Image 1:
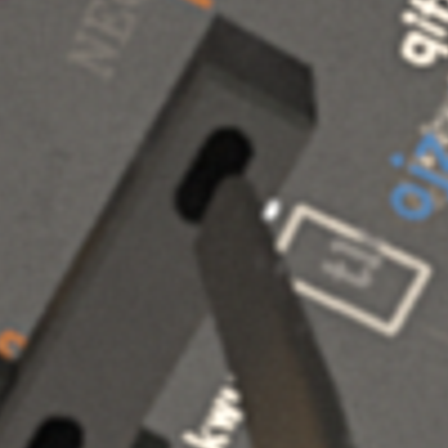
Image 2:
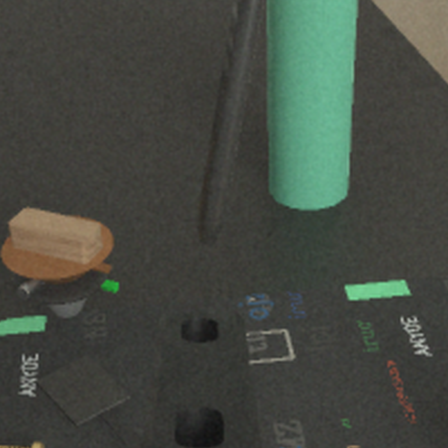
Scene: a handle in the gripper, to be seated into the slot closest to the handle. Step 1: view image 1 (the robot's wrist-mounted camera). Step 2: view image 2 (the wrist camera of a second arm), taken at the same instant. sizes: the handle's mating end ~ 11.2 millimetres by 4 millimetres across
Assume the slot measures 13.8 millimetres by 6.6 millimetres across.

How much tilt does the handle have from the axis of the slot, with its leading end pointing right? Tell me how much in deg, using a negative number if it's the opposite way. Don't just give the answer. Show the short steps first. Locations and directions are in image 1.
Leading end at [220, 208]
50 mm back along its center line: [283, 390]
If it were straight, that would be at [203, 347]
The difference has a component of 78.9 px right
At about 11.02 px/mm, that's 78.9 / 11.02 = 7.2 mm
Its rear end leans asin(7.2 / 50) = 8° that way, so its leading end points left
Final answer: -8
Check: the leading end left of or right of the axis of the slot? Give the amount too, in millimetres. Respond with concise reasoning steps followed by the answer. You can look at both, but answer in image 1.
Leading end at [220, 208], slot at [213, 175]
Gap along the axis ≈ 16.4 mm
Pushed straight in, it lands at [224, 175]
Its miss has a component of 10.9 px right
Scale that way ≈ 8.12 px/mm
Offset = 10.9 / 8.12 = 1.3 mm
Final answer: Right, 1.3 mm
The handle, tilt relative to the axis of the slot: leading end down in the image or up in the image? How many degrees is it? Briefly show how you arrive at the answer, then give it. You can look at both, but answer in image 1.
Leading end at [220, 208]
50 mm back along its center line: [283, 390]
If it were straight, that would be at [203, 347]
The difference has a component of 47.7 px down in the image
At about 10.49 px/mm, that's 47.7 / 10.49 = 4.5 mm
Its rear end leans asin(4.5 / 50) = 5° that way, so its leading end points up in the image
Final answer: Up, 5 degrees
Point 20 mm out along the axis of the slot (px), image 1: [207, 217]
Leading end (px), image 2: [206, 239]
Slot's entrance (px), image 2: [200, 329]
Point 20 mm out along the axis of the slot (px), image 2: [200, 220]
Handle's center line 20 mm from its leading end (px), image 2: [226, 127]
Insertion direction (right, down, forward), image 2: [0.00, 0.97, 0.25]
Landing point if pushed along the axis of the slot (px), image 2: [206, 328]
